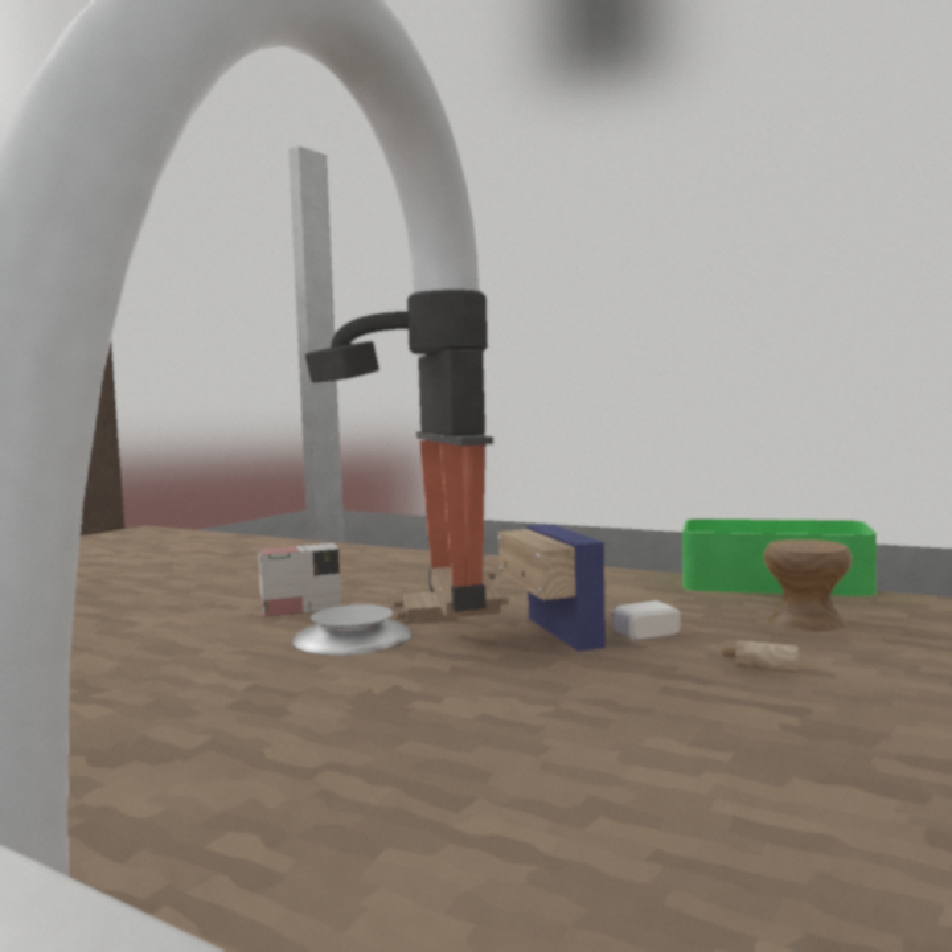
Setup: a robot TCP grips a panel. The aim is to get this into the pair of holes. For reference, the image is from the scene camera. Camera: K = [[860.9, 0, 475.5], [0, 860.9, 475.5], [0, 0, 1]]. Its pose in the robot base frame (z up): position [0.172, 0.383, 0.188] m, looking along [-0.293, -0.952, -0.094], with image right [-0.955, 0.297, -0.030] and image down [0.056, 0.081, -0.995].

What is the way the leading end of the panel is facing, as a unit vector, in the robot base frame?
[-1.00, 0.06, 0.00]
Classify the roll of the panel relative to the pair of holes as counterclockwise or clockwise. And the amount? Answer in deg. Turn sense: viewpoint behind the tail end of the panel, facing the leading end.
clockwise, 16°
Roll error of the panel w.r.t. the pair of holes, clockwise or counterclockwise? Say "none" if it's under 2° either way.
clockwise
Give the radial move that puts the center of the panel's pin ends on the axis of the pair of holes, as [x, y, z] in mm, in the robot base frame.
[0.0, -1.0, 13.0]
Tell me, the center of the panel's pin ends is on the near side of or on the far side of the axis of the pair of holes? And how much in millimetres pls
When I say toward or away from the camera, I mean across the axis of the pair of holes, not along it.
Can't tell exactly from this view: probably between 4.0 mm to the near side and 10.0 mm to the far side. I'd look again from closer, or from another side.
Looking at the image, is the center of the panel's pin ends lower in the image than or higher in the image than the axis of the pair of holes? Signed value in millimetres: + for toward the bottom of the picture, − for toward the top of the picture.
+12.8
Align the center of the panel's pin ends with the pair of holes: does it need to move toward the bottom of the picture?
no
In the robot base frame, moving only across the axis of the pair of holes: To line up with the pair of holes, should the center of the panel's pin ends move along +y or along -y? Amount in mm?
Hard to tell from this view: somewhere between 4.0 mm -y and 8.0 mm +y. A closer look or another angle would help.
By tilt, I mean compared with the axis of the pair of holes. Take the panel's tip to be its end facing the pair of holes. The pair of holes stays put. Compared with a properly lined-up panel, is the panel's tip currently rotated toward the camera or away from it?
The tip is rotated 3° toward the camera.
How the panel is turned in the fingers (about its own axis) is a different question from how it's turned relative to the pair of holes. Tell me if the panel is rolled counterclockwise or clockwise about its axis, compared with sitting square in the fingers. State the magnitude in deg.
clockwise, 16°
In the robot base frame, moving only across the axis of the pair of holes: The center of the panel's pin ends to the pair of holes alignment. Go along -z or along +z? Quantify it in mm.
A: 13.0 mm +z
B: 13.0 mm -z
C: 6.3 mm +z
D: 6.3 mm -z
A
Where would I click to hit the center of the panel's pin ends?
(500, 587)
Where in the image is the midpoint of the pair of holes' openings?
(514, 569)
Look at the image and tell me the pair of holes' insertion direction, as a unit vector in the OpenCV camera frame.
[0.95, -0.06, 0.29]
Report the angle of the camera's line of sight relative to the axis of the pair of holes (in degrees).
71°
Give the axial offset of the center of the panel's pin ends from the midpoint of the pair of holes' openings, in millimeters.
11.7 mm
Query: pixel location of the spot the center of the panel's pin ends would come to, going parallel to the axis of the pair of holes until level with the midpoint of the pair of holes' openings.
(515, 586)
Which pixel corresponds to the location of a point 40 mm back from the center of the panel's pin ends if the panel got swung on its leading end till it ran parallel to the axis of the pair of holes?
(451, 592)
